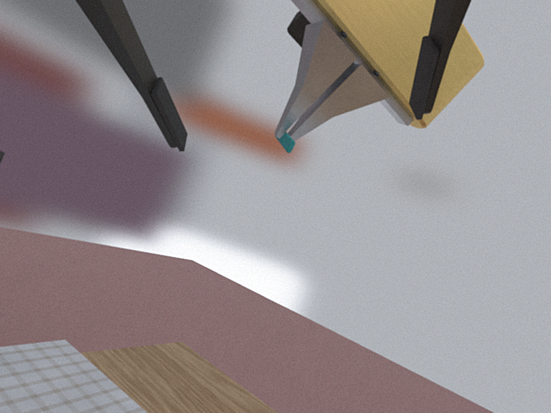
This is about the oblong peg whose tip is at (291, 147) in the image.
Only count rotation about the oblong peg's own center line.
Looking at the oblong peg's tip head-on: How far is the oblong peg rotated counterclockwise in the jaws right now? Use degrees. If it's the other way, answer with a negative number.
15
